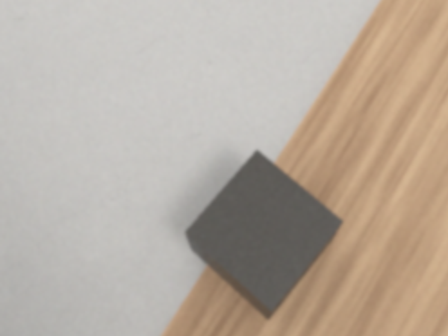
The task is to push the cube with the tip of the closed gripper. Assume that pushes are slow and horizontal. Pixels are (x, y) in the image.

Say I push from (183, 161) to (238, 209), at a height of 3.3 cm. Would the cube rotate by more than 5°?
No
